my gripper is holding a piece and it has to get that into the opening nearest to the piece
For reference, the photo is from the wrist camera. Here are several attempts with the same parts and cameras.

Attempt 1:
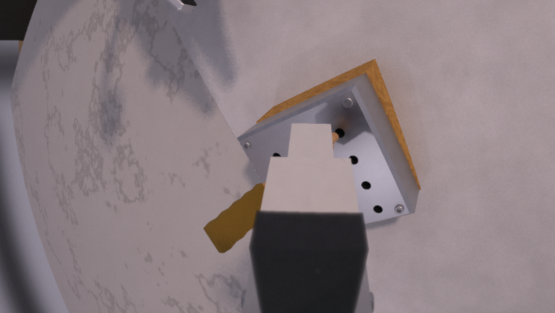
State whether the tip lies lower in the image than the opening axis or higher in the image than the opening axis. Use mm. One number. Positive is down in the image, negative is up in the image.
0.3
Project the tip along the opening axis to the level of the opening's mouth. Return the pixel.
[337, 133]

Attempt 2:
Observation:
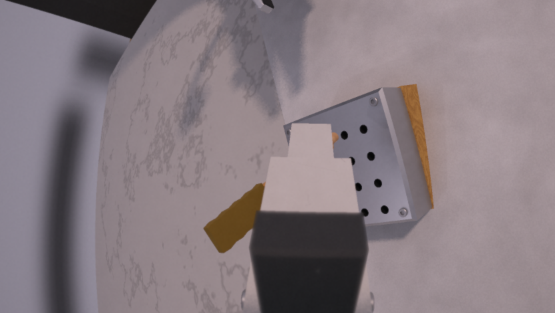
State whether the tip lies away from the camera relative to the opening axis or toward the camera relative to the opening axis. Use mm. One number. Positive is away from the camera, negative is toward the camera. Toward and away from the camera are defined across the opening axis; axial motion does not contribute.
-1.5
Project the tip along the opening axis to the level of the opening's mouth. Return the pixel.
[366, 130]

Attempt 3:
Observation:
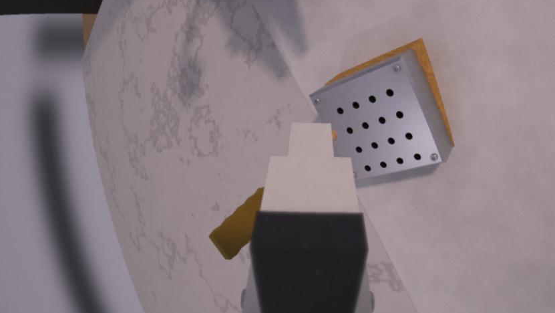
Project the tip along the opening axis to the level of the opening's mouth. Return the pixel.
[383, 91]
